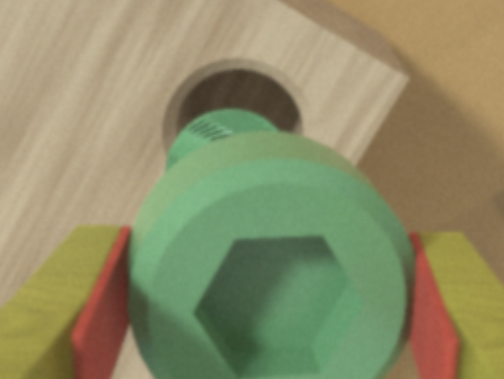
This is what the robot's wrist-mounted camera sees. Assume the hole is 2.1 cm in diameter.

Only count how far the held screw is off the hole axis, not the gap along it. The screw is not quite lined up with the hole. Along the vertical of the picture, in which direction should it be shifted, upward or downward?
Upward
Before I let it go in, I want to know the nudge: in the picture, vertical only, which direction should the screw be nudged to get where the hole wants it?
Up
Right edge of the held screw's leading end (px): (289, 168)
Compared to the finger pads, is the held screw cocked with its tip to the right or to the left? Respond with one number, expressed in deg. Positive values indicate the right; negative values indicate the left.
-8
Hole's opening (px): (239, 135)
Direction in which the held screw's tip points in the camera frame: [-0.16, -0.33, 0.93]
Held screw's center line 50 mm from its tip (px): (272, 289)
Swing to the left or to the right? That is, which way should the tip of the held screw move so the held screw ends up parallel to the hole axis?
Right
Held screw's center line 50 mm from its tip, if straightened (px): (208, 290)
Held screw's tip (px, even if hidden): (230, 171)
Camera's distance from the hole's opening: 17.7 cm
